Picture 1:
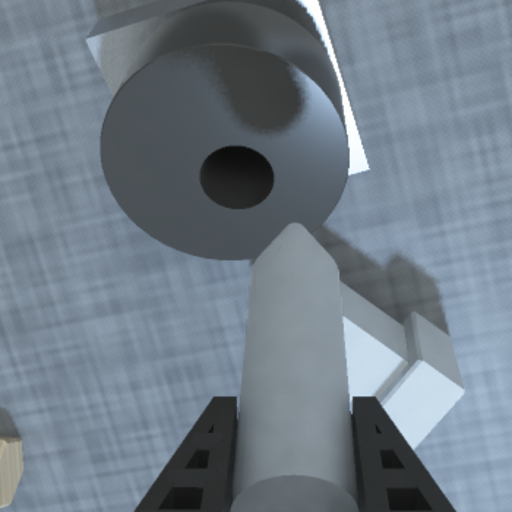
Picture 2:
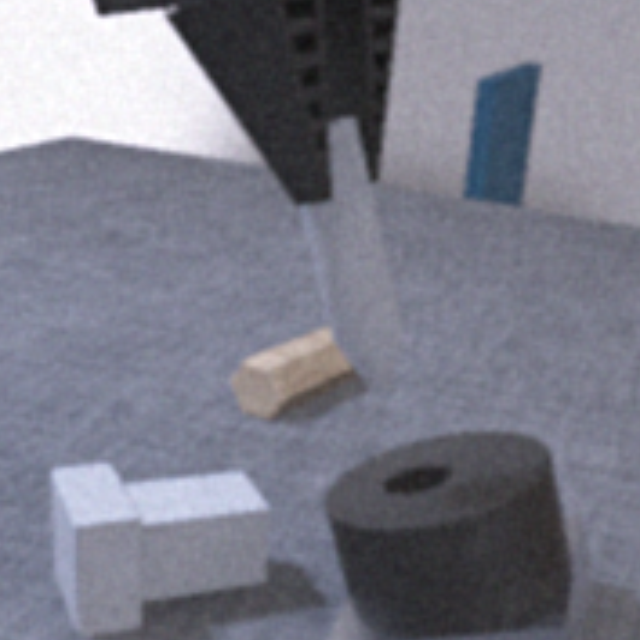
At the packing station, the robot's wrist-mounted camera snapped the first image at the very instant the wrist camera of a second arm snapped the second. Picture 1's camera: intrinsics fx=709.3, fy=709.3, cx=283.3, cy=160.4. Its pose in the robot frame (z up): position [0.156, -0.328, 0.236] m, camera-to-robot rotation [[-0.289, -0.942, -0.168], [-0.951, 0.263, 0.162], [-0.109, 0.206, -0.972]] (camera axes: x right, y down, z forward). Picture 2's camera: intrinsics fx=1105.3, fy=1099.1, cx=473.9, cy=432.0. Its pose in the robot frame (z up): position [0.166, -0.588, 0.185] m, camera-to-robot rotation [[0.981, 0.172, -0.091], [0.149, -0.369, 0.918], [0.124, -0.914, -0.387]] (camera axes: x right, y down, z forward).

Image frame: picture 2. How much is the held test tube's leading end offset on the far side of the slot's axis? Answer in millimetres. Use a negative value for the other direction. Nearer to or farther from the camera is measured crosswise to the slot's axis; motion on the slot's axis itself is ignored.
-17.7
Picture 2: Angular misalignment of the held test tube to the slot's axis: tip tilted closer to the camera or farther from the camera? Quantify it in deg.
0°
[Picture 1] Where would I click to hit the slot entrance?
(236, 178)
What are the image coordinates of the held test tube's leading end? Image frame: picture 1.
(295, 231)
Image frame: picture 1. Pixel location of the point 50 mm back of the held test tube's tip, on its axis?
(294, 389)
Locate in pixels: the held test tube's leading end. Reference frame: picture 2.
(381, 391)
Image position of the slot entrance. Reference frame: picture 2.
(417, 479)
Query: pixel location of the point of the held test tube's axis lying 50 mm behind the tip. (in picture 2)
(340, 219)
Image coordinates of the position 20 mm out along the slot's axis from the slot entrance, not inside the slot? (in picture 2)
(403, 420)
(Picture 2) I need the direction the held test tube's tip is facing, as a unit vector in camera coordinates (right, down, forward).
[0.20, 0.92, 0.33]
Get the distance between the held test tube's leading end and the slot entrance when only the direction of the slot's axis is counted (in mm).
35.8 mm
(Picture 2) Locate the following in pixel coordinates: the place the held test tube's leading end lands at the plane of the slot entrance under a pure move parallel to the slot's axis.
(409, 503)
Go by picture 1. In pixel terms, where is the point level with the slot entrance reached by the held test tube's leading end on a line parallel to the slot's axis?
(294, 158)
